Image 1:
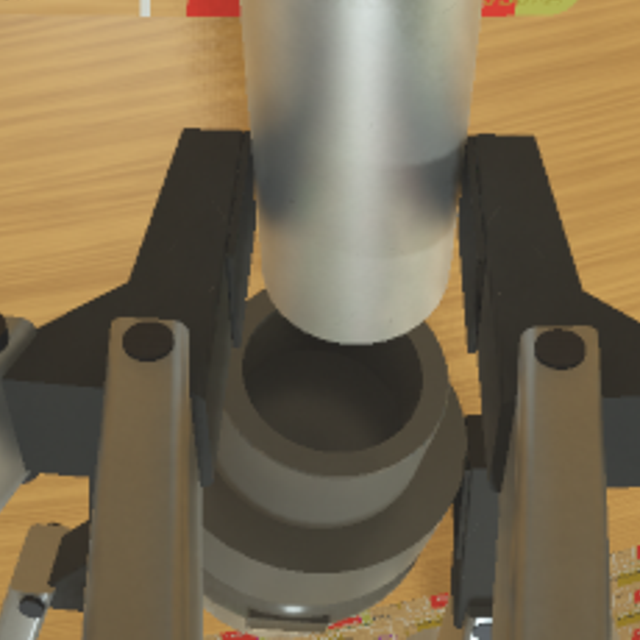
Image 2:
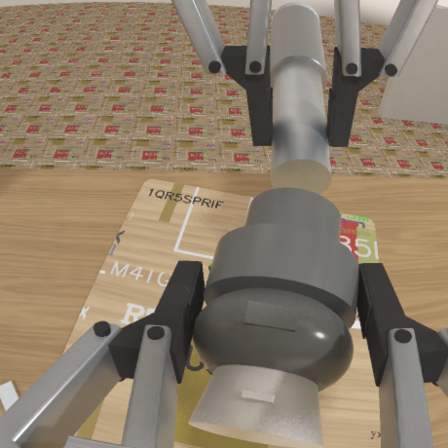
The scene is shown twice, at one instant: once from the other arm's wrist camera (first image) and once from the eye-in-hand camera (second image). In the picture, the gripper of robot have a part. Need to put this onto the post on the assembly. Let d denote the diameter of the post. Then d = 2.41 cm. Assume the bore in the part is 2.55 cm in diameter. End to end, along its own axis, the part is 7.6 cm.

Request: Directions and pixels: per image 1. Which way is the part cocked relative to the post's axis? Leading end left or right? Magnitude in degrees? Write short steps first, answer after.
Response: Leading end at [333, 371]
50 mm back along its center line: [292, 500]
If it were straight, that would be at [334, 503]
The difference has a component of 42.1 px left
At about 5.78 px/mm, that's 42.1 / 5.78 = 7.3 mm
Its rear end leans asin(7.3 / 50) = 8° that way, so its leading end points right
Answer: right, 8°
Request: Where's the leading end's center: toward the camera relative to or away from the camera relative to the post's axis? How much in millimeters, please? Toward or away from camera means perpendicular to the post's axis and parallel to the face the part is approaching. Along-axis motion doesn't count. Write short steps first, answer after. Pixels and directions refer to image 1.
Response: Image 1: leading end at [333, 371], post at [355, 263]
Image 2: leading end at [295, 217], post at [301, 179]
Let g be the gap along the axis, d the offset away from image 1's camera, and s the offset to the right in image 1
s ≈ -2.9 mm
In image 1 it looks 15.5 mm out along the axis: 0.55 g - 0.83 d - 0.01 s = 15.5
In image 2 it looks 13.1 mm out along the axis: 0.76 g + 0.65 d + 0.05 s = 13.1
Solving: g = 21.3 mm, d = -4.5 mm
Answer: toward, 4.5 mm
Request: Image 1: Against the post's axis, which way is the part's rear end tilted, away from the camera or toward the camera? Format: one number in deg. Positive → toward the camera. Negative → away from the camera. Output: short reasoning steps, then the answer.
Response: Leading end at [333, 371]
50 mm back along its center line: [292, 500]
If it were straight, that would be at [334, 503]
The difference has a component of 1.2 px away from the camera
At about 5.13 px/mm, that's 1.2 / 5.13 = 0.2 mm
Its rear end leans asin(0.2 / 50) = 0° that way
Answer: 0
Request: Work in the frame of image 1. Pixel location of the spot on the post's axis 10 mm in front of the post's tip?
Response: [355, 304]
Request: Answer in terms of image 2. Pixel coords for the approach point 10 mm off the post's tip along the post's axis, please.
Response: [301, 199]
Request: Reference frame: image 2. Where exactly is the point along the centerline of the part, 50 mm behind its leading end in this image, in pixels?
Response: [271, 352]
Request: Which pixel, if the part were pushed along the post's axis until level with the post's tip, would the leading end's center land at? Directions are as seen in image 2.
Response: [294, 172]
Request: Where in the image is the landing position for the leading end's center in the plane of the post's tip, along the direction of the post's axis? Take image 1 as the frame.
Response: [332, 292]
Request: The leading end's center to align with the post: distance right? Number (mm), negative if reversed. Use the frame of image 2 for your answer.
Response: 2.6
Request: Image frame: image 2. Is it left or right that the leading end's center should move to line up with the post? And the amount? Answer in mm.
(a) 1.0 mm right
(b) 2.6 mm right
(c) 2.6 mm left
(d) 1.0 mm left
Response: b
